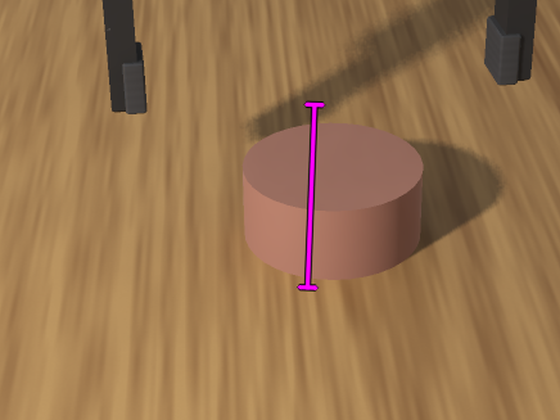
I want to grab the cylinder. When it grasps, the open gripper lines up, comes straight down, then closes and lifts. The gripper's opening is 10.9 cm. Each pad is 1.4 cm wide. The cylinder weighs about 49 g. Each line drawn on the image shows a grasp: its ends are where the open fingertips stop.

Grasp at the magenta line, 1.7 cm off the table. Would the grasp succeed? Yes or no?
Yes
